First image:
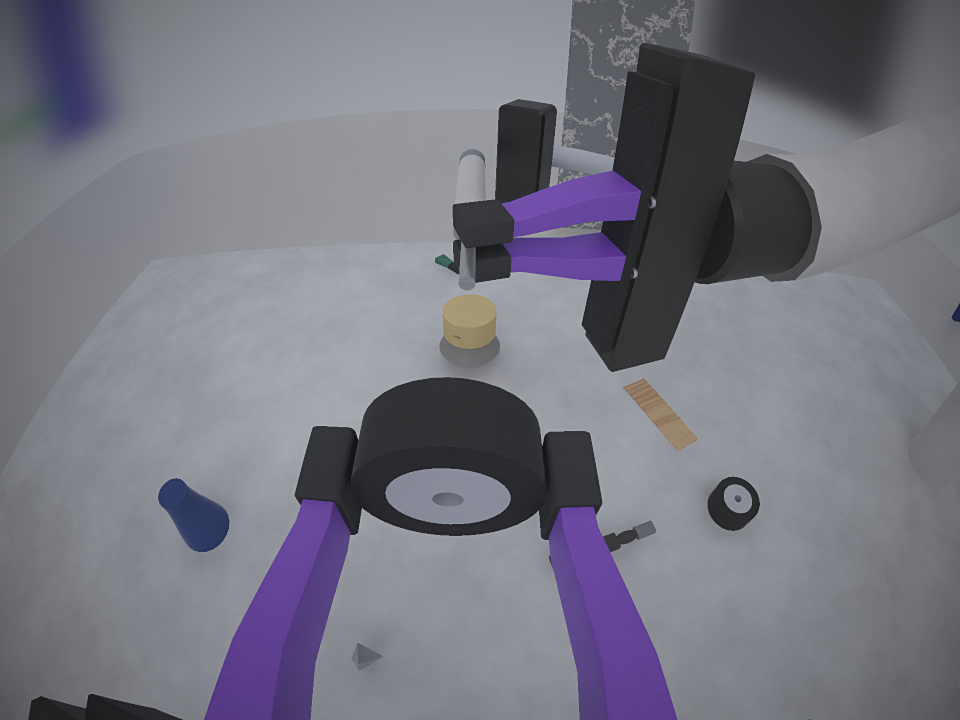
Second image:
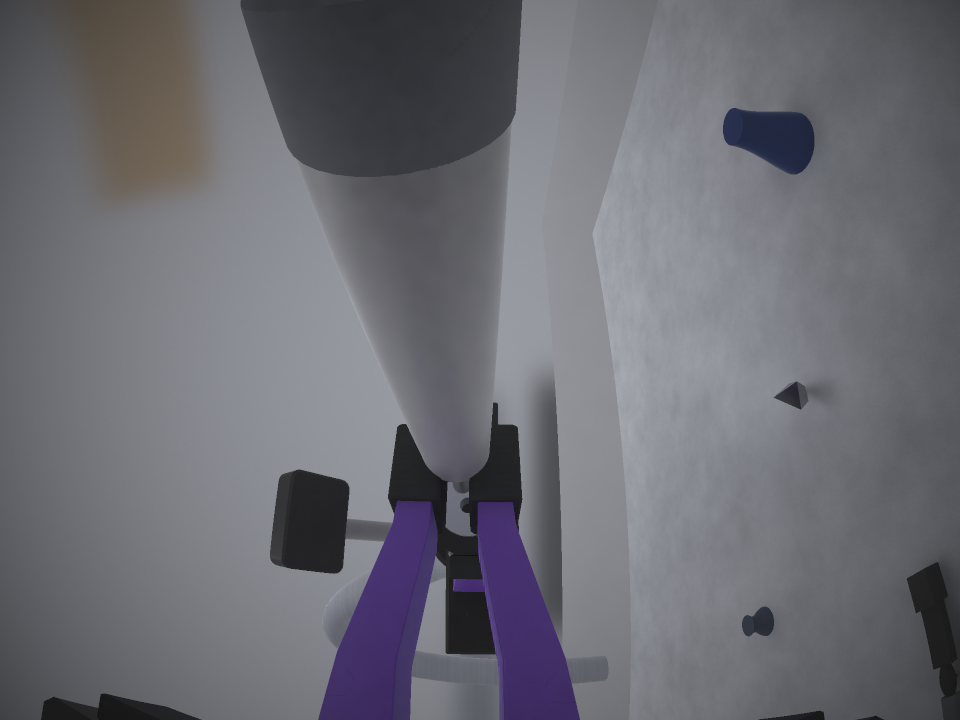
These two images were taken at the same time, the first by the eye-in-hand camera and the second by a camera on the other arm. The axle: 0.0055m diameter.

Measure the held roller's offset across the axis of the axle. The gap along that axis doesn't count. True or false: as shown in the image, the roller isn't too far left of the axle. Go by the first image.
False
